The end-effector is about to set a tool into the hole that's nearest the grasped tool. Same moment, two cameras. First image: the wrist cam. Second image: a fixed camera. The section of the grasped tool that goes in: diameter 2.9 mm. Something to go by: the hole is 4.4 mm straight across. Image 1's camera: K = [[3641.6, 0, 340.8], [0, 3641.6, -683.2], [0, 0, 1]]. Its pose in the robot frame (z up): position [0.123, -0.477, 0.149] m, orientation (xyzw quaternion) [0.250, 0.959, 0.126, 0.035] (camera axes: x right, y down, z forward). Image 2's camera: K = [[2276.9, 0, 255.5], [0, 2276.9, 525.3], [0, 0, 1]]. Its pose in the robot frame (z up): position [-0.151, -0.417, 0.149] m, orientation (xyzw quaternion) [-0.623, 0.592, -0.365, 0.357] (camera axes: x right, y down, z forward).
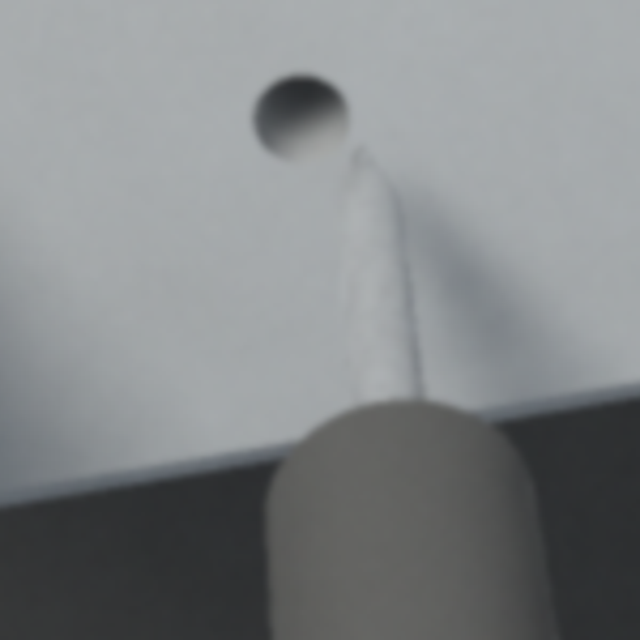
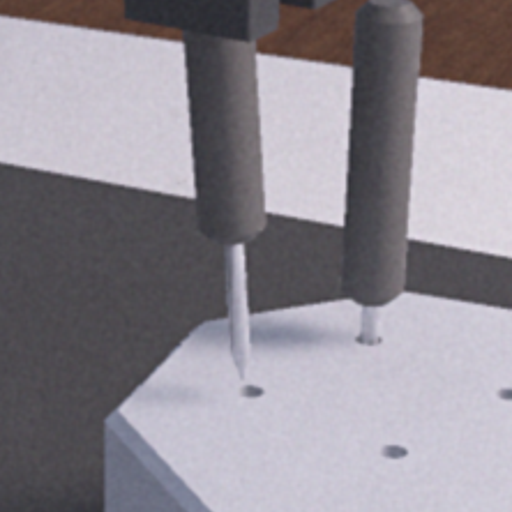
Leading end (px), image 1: (361, 149)
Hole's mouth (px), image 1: (301, 119)
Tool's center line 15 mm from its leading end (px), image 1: (383, 353)
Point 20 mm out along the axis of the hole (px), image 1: (294, 358)
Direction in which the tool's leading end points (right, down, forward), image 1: [-0.05, -0.33, 0.94]
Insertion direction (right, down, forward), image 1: [0.00, -0.26, 0.97]
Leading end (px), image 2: (242, 379)
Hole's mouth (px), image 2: (250, 391)
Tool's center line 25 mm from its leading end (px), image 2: (231, 224)
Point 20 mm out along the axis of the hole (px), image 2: (254, 269)
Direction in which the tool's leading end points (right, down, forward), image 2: [0.06, 0.87, 0.49]
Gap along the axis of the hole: 3.0 mm
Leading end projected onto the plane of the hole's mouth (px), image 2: (241, 397)
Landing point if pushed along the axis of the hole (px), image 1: (361, 117)

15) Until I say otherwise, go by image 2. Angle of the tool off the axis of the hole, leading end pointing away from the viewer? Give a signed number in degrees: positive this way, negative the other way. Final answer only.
+1

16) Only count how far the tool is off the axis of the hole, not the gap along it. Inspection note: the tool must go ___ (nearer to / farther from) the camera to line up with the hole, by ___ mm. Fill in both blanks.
Farther from, 2.3 mm

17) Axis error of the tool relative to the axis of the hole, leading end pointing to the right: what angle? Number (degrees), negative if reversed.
+5

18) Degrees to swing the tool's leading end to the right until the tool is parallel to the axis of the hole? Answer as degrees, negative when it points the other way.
-5
